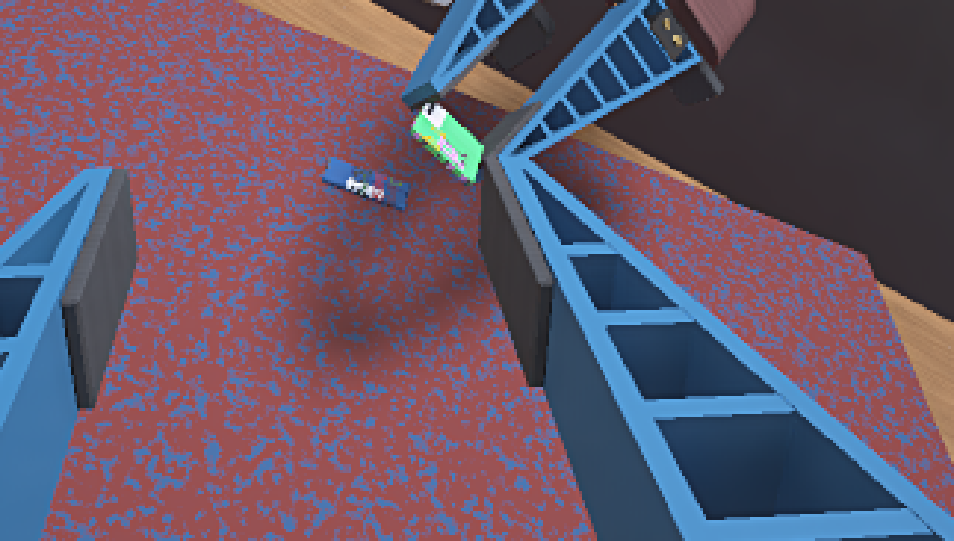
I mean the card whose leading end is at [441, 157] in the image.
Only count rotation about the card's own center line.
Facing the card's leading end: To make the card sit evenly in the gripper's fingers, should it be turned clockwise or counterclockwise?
Clockwise

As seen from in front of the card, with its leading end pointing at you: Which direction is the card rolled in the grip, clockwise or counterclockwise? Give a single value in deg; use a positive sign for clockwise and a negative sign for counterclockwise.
-12

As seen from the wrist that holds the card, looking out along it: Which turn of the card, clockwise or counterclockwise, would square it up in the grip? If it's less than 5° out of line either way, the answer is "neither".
Counterclockwise
